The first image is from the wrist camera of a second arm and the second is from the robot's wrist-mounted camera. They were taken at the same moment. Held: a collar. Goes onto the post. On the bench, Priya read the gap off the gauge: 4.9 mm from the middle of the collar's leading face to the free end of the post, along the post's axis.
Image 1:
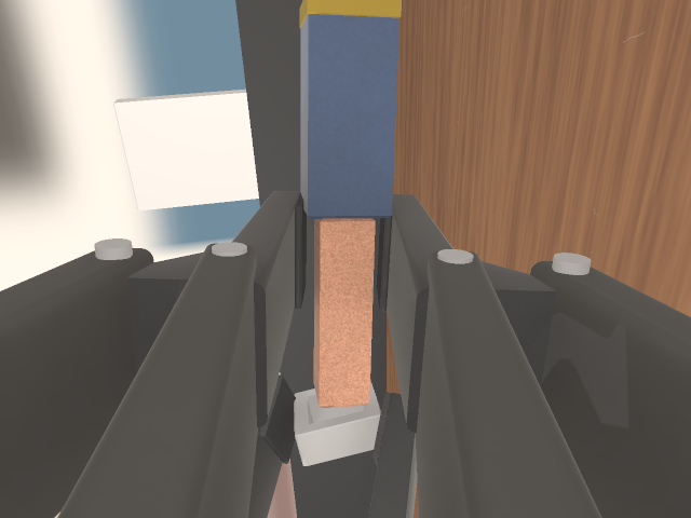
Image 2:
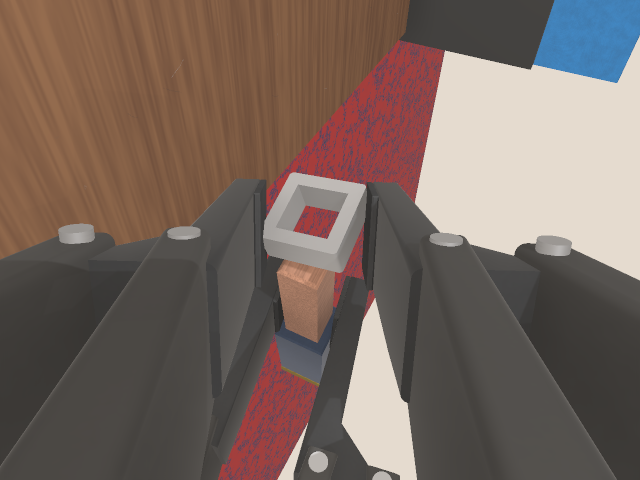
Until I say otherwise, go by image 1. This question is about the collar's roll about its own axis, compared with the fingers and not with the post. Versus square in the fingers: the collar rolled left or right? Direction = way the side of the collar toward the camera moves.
Right
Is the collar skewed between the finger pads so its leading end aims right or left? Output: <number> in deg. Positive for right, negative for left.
-13
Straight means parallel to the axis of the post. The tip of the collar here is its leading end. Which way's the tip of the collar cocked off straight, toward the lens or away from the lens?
Toward
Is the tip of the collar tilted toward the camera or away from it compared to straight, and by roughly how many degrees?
Toward the camera, 2°
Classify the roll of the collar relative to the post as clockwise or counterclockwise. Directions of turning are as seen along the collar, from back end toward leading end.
Counterclockwise
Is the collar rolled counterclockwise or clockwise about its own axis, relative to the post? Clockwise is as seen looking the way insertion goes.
Counterclockwise
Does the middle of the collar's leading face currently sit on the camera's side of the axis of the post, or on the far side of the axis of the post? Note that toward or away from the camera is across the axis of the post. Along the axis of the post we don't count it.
Far side
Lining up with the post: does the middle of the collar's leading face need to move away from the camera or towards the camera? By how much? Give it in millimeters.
6.3 mm towards
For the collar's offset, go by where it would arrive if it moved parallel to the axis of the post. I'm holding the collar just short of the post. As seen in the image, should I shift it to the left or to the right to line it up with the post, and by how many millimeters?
To the right, 1.4 mm
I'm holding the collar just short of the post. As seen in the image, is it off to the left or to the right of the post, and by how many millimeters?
To the left, 1.4 mm
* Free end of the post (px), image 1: (340, 396)
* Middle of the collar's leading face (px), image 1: (334, 403)
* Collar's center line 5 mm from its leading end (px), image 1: (339, 421)
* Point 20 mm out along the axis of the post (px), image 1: (339, 475)
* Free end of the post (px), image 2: (306, 261)
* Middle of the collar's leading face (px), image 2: (319, 230)
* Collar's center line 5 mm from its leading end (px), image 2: (314, 218)
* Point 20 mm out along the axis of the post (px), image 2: (304, 217)
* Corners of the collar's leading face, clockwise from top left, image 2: (299, 192), (371, 206), (342, 274), (266, 255)
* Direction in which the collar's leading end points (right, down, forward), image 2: [0.22, 0.56, 0.80]
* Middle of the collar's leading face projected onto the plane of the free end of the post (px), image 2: (319, 240)
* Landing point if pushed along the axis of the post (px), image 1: (334, 384)
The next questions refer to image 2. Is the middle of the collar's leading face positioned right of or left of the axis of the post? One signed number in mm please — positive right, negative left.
3.3
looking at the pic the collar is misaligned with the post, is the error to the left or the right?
to the right
